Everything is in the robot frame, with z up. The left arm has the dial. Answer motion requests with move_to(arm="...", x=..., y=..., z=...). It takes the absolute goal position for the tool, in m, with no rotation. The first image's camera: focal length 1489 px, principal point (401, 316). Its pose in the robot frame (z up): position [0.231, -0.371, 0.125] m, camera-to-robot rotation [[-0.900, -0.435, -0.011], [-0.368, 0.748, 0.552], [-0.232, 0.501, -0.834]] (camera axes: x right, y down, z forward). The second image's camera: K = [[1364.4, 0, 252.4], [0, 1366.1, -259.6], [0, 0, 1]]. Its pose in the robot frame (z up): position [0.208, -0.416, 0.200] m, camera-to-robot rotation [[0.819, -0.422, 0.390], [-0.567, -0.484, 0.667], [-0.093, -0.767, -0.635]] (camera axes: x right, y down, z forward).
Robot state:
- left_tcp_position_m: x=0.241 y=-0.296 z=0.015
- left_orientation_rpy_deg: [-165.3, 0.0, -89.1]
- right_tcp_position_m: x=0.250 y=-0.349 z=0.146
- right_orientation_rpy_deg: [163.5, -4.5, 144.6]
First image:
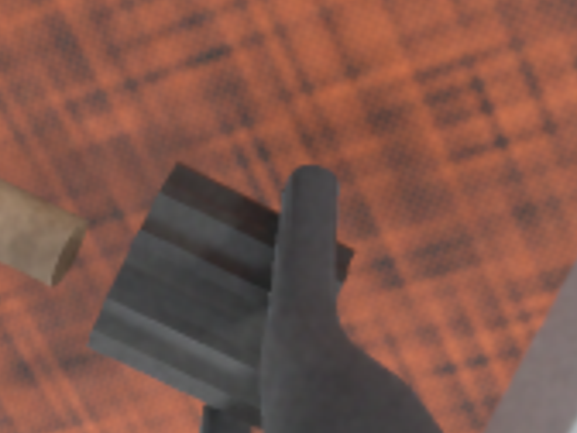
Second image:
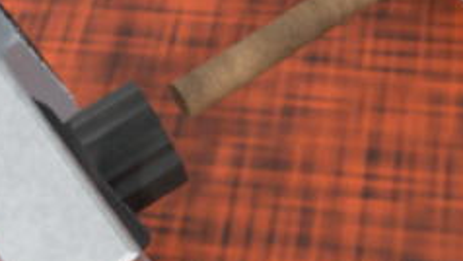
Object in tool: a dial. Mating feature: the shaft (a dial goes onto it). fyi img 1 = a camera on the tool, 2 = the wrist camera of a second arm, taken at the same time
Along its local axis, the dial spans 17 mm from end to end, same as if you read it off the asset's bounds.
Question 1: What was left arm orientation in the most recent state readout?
[-165.3, 0.0, -89.1]
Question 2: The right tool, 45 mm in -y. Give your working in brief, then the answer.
Now at x=0.250 y=-0.349 z=0.146
Move by x=0.000 y=-0.045 z=0.000
x: 0.250 + 0.000 = 0.250
y: -0.349 - 0.045 = -0.394
z: 0.146 + 0.000 = 0.146
Answer: move_to(arm="right", x=0.250, y=-0.394, z=0.146)
